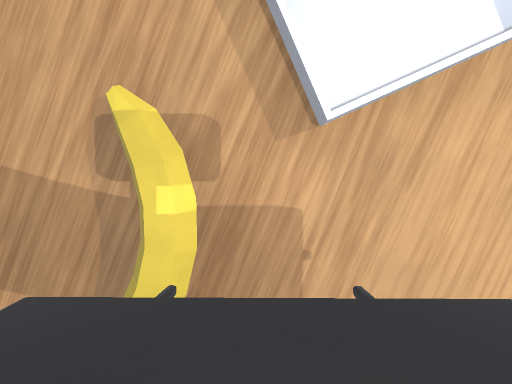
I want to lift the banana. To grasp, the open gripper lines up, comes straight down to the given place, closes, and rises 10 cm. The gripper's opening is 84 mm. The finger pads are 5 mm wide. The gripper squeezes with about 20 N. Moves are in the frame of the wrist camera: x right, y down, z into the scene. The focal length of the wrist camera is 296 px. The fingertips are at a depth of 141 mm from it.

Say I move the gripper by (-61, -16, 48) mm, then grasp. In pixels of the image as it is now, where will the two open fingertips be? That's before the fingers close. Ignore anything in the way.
(102, 239) and (232, 239)

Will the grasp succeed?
Yes

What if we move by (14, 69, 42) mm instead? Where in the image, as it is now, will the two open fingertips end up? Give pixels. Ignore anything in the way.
(217, 378) and (354, 380)

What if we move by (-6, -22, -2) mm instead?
(163, 244) and (342, 244)
